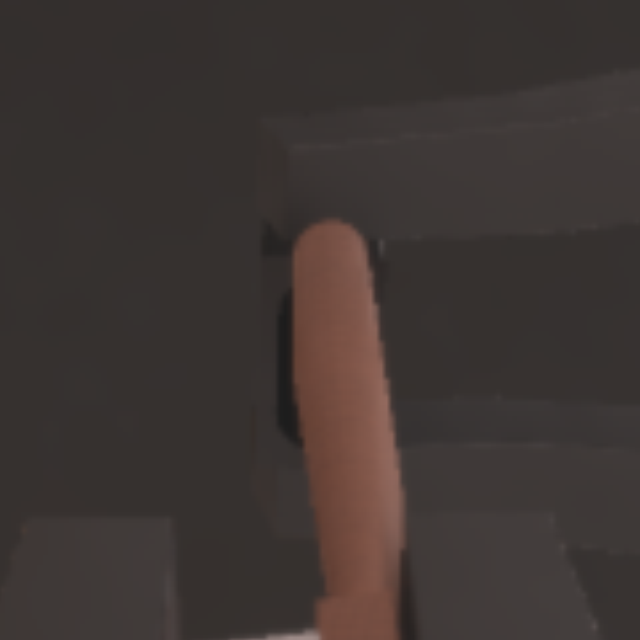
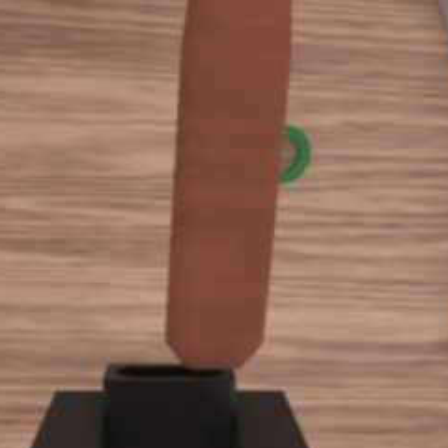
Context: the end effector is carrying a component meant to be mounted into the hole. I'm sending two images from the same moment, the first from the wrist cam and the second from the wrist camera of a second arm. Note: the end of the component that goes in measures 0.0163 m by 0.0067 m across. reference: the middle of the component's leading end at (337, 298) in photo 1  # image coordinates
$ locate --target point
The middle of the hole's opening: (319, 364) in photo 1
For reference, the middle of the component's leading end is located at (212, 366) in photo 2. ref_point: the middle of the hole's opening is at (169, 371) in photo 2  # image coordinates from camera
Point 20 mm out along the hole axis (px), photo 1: (321, 435)
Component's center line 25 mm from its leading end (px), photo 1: (343, 366)
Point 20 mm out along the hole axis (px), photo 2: (169, 248)
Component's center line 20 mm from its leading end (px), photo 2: (222, 240)
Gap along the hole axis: 1 mm
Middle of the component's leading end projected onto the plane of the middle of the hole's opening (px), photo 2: (212, 373)
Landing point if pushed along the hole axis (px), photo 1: (337, 294)
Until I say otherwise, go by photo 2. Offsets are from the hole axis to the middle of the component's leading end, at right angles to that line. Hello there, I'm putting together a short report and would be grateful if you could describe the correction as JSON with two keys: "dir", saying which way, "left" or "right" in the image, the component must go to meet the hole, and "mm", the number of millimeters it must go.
{"dir": "left", "mm": 7}
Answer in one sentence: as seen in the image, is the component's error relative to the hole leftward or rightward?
Its error is rightward.
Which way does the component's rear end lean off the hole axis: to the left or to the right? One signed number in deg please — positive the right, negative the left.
3
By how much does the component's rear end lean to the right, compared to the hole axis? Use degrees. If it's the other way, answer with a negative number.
3
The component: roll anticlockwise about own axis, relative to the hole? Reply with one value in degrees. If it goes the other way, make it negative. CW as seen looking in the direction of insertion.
11
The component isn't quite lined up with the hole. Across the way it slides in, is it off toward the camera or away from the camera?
toward
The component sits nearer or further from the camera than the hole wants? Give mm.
Nearer, 1 mm.
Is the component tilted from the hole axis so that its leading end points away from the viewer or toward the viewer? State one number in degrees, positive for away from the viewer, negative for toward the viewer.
0
